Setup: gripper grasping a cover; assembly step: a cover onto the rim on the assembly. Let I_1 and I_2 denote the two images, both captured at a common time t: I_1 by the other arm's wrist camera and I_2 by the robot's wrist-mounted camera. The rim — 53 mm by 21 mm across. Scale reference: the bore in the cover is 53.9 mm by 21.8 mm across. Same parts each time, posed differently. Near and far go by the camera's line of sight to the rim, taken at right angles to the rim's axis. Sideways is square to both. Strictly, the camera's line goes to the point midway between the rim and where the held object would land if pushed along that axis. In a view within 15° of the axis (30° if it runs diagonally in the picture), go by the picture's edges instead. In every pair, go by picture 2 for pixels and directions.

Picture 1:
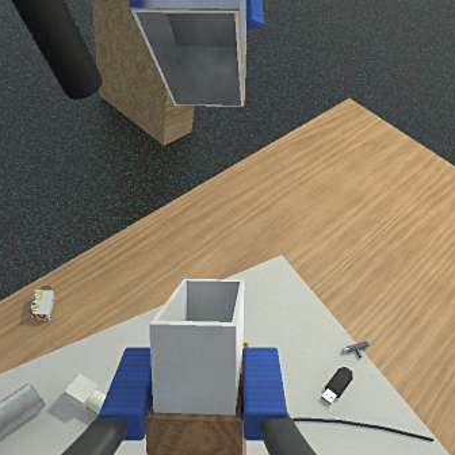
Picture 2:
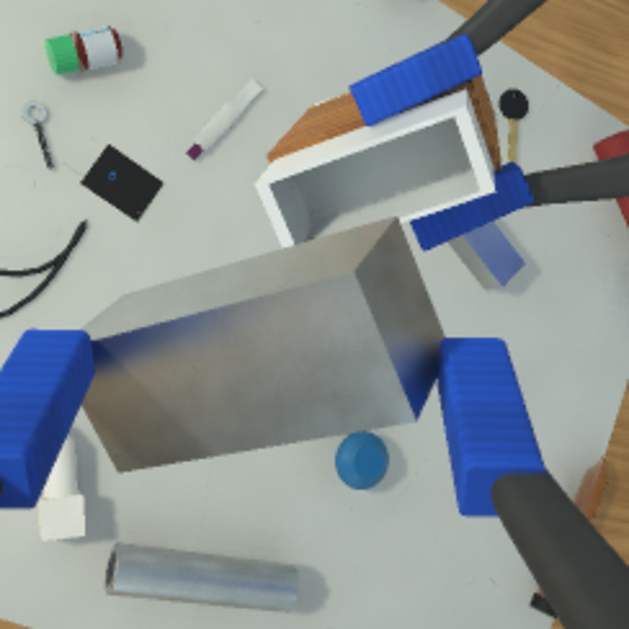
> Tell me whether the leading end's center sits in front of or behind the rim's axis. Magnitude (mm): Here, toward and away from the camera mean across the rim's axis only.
Behind, 10.1 mm

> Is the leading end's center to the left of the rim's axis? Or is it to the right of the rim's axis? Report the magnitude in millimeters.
Left, 6.7 mm

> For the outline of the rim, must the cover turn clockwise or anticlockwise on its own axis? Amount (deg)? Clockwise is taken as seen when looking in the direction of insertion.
Clockwise, 1°

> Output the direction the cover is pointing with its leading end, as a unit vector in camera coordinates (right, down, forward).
[0.32, -0.41, 0.85]

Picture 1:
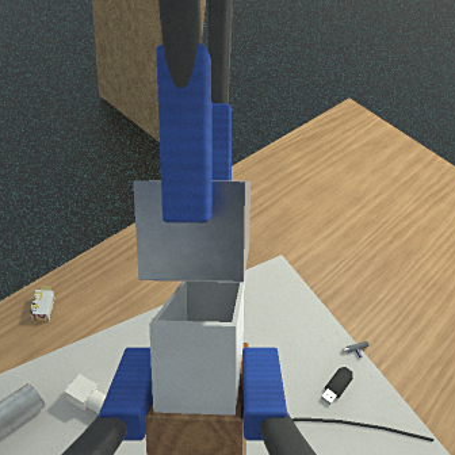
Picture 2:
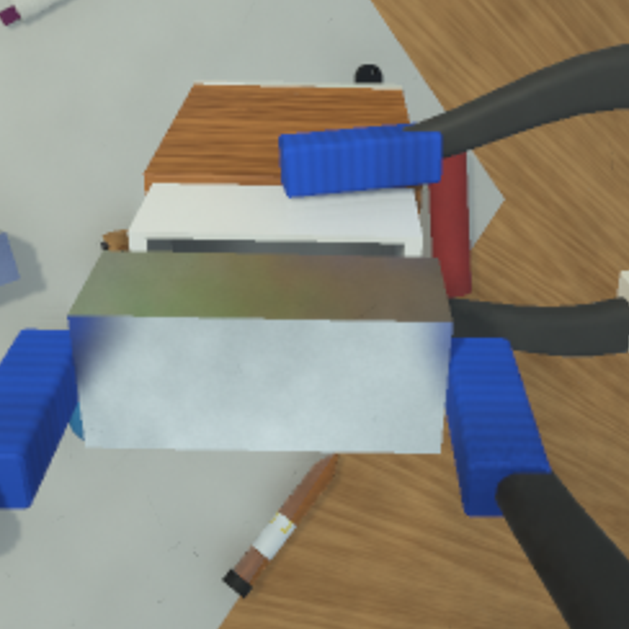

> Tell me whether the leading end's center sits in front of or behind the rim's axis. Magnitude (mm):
0.0 mm

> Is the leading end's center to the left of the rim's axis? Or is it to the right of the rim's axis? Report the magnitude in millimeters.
0.0 mm

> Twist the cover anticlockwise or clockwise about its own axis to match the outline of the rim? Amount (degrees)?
0°

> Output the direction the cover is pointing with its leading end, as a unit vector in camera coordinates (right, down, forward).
[0.00, -0.46, 0.89]

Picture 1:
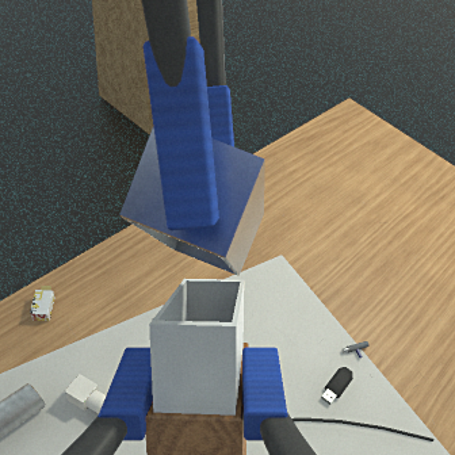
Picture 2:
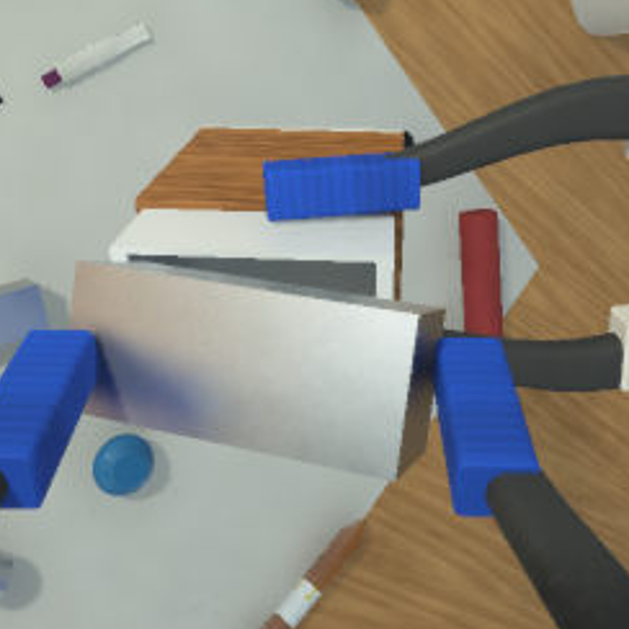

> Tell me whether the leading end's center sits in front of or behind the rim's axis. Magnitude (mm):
Behind, 0.4 mm

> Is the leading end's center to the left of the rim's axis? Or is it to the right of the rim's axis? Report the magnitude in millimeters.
Right, 7.4 mm

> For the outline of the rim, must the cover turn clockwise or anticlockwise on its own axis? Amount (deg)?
Anticlockwise, 3°

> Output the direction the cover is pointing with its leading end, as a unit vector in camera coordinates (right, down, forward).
[0.29, -0.01, 0.96]

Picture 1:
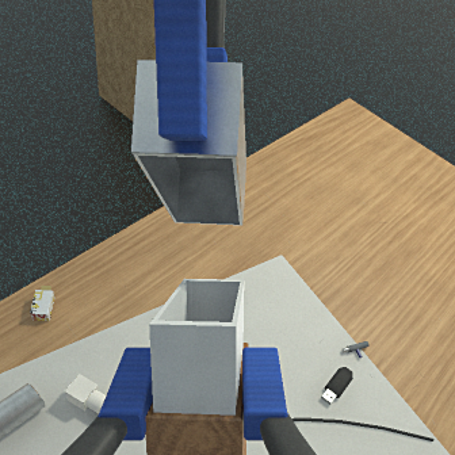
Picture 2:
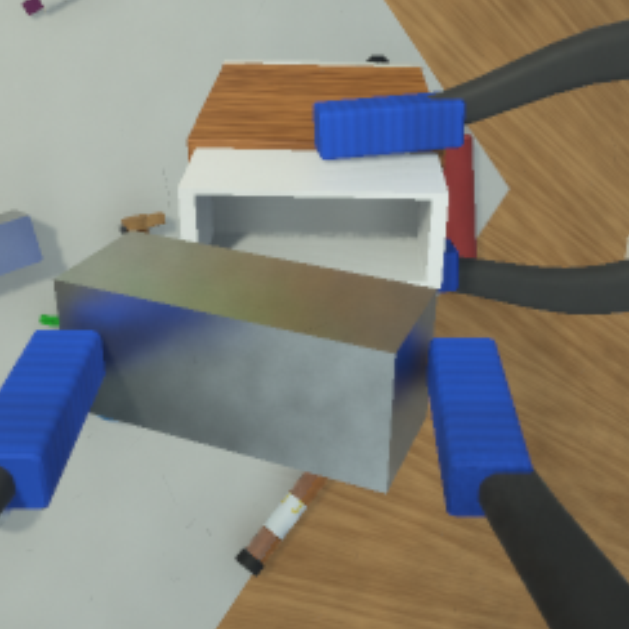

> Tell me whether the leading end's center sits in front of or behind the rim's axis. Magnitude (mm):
Behind, 2.8 mm

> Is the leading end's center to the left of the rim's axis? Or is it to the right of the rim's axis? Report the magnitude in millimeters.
Left, 5.3 mm

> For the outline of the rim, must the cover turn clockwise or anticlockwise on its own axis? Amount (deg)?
0°

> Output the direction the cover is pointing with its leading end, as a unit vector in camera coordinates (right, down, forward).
[0.36, -0.40, 0.84]

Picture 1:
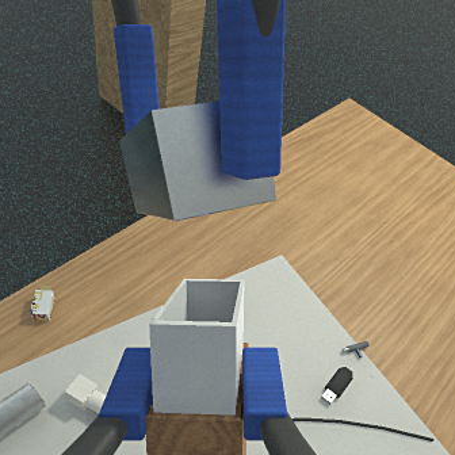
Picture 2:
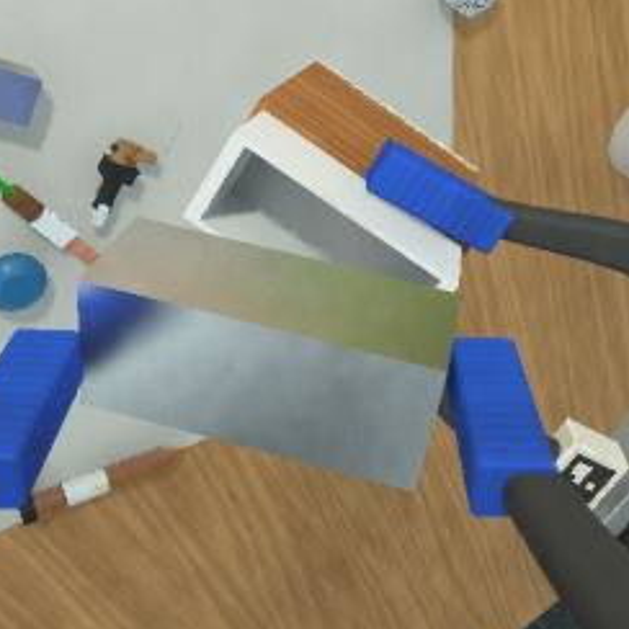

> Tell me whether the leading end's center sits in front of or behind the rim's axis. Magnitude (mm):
Behind, 2.9 mm

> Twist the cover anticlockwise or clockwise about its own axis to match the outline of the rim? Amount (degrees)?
Clockwise, 23°

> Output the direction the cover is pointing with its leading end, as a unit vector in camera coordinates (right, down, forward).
[0.21, -0.50, 0.84]
